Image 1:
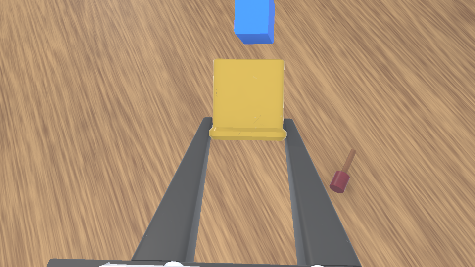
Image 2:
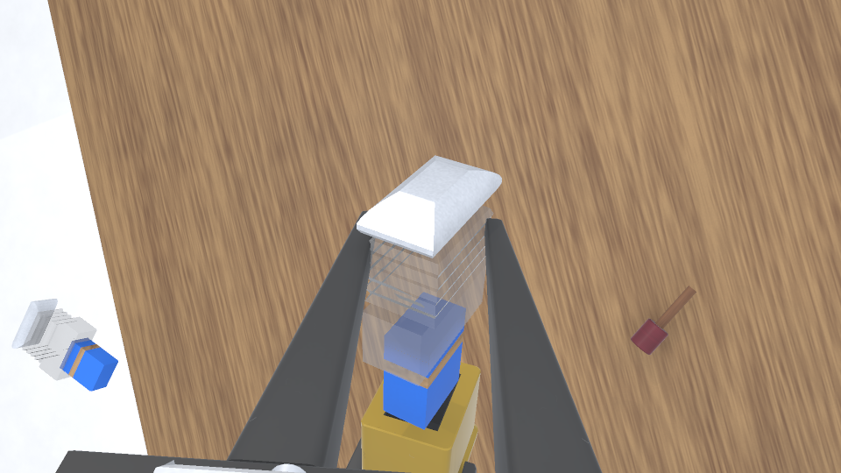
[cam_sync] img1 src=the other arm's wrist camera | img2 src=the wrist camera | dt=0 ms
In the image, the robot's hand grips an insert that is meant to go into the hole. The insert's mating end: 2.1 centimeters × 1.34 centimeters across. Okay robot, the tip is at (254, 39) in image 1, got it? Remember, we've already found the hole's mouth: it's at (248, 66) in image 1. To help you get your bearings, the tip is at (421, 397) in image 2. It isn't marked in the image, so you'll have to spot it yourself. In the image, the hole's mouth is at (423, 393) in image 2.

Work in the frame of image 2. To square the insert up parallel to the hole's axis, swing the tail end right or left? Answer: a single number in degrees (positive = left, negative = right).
0

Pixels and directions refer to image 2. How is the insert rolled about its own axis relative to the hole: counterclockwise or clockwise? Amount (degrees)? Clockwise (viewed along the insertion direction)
Clockwise, 10°

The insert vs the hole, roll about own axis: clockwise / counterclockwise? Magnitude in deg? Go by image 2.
Clockwise, 10°
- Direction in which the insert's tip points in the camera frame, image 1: [-0.03, 1.00, 0.04]
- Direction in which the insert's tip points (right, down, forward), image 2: [-0.04, 0.82, 0.57]
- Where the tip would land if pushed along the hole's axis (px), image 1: (254, 62)

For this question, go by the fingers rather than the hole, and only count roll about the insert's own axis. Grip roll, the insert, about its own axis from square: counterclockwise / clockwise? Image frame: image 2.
Clockwise
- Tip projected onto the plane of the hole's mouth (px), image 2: (420, 419)
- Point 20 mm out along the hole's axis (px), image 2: (426, 346)
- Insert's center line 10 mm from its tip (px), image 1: (255, 14)
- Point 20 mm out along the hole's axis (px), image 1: (249, 20)
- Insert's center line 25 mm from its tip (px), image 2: (425, 333)
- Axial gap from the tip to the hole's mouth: 10 mm

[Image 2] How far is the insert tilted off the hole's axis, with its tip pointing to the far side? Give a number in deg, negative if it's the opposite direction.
1

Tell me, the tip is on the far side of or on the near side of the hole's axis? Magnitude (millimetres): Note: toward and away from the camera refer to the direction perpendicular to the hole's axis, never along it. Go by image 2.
Near side, 10 mm

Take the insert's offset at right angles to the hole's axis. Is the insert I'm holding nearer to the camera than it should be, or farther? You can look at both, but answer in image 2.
It's nearer than it should be.

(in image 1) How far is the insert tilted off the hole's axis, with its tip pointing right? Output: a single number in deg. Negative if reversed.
-1

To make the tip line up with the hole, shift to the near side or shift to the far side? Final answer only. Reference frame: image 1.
Far side

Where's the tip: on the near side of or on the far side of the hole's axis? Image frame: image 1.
Near side
